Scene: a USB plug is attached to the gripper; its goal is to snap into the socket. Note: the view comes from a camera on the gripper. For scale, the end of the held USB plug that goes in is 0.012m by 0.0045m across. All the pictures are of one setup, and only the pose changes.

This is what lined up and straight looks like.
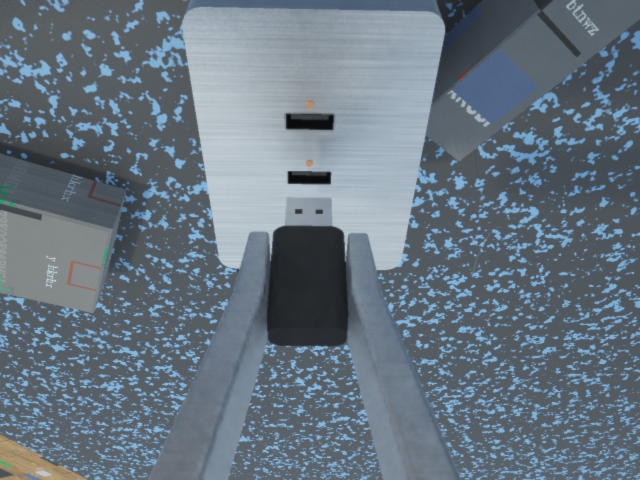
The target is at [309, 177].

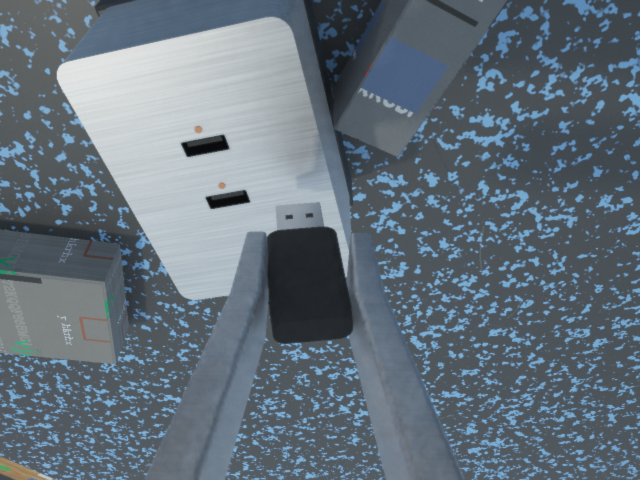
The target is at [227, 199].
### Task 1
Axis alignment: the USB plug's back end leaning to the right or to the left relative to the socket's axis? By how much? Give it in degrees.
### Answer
6 deg right
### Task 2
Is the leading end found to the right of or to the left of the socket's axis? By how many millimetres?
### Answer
19.6 mm right
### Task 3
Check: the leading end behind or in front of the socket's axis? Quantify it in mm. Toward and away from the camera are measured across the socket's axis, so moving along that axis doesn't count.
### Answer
7.7 mm in front
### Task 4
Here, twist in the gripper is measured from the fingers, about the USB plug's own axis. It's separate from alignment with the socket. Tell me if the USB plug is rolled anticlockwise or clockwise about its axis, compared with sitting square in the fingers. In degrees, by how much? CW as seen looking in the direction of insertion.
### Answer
2 deg anticlockwise
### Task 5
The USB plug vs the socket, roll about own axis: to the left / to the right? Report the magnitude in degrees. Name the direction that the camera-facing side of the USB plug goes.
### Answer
11 deg right

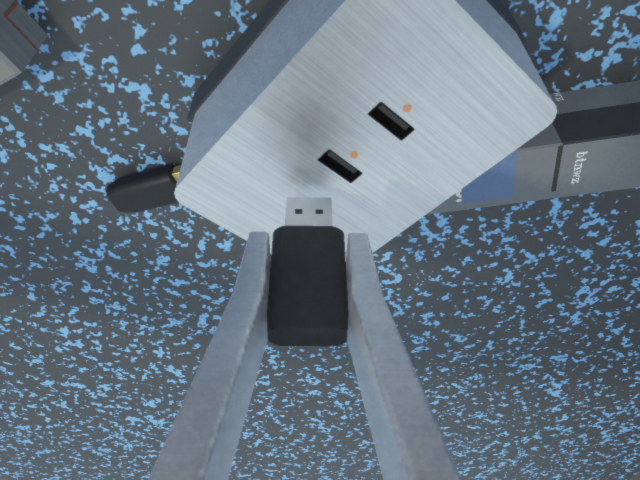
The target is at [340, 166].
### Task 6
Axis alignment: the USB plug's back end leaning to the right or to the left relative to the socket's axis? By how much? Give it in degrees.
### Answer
0 deg
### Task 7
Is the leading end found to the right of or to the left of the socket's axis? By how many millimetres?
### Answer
8.5 mm left
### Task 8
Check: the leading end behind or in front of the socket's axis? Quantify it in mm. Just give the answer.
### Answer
8.0 mm behind
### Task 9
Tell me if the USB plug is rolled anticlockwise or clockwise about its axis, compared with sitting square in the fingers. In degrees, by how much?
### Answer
0 deg
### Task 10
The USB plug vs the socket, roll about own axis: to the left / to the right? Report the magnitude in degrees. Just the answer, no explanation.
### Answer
40 deg left

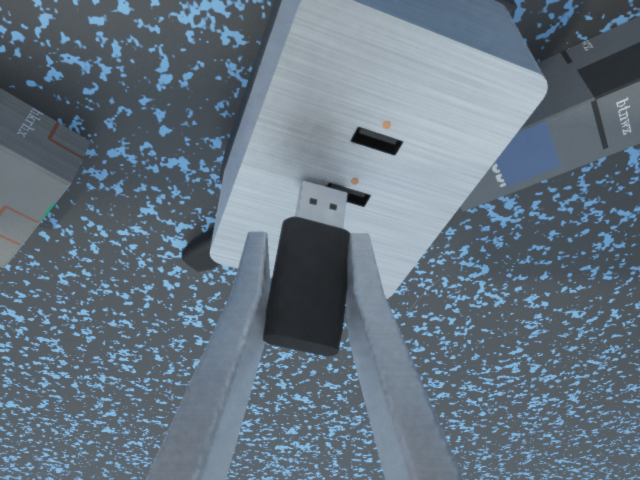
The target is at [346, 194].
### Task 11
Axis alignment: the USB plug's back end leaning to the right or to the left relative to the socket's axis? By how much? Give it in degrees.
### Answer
8 deg left
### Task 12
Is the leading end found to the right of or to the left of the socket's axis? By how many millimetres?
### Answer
6.1 mm left
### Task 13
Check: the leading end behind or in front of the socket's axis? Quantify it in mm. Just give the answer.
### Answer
2.6 mm in front
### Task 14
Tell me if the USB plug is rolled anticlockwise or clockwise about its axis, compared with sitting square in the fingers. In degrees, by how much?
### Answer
15 deg clockwise
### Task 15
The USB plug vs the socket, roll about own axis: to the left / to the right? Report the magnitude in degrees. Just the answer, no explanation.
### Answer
4 deg left

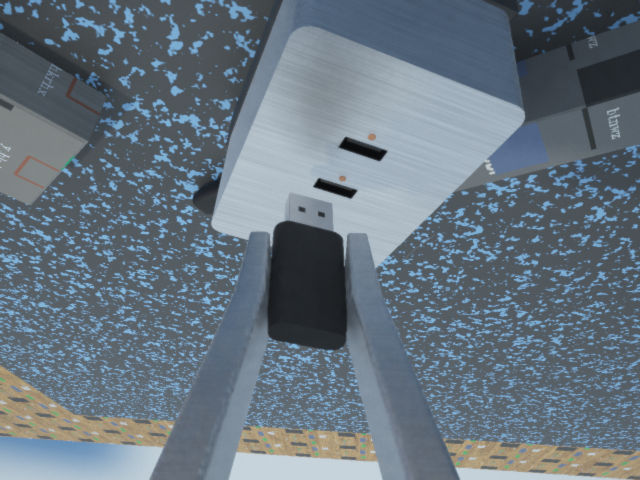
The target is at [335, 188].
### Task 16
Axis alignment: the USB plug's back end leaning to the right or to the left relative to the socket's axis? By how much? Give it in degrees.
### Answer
4 deg right
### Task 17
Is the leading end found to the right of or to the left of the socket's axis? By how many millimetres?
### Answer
6.9 mm left
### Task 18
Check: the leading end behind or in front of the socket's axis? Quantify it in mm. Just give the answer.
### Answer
6.1 mm in front
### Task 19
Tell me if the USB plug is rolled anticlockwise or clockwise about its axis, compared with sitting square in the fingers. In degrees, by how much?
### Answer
18 deg clockwise
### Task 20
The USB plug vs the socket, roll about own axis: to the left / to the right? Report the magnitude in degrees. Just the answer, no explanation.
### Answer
2 deg left

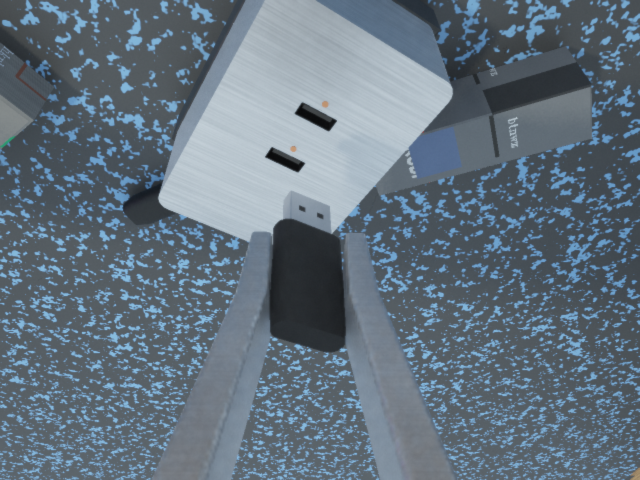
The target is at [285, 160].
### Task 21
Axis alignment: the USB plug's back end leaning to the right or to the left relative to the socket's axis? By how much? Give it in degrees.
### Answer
1 deg right
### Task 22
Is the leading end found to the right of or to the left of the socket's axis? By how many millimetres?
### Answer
6.6 mm right
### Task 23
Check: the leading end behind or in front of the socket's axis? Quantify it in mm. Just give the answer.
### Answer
8.9 mm in front
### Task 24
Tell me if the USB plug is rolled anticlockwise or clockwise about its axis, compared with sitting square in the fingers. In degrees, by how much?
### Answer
29 deg clockwise
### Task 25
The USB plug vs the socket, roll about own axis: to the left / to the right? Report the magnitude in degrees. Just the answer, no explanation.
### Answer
2 deg left

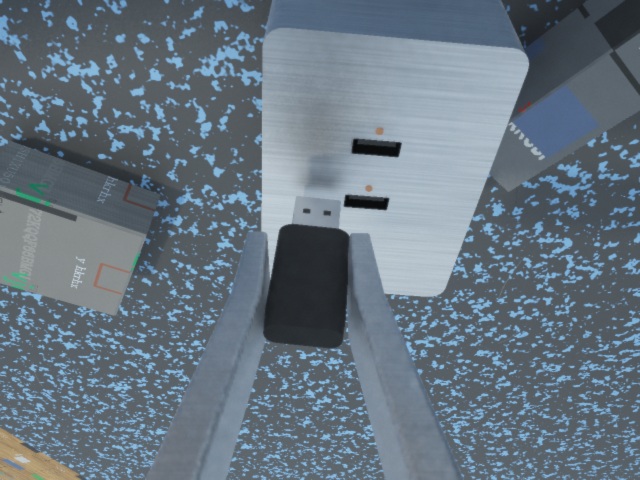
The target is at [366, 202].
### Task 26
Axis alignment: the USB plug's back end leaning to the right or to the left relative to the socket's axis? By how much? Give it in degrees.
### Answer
2 deg left
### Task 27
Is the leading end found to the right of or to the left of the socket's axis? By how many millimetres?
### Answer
13.1 mm left
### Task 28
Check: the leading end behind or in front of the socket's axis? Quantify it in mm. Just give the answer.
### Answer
3.2 mm in front
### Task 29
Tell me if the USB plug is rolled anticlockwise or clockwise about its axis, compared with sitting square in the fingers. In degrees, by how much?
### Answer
3 deg clockwise
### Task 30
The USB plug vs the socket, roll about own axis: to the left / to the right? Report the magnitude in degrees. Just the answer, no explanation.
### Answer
0 deg
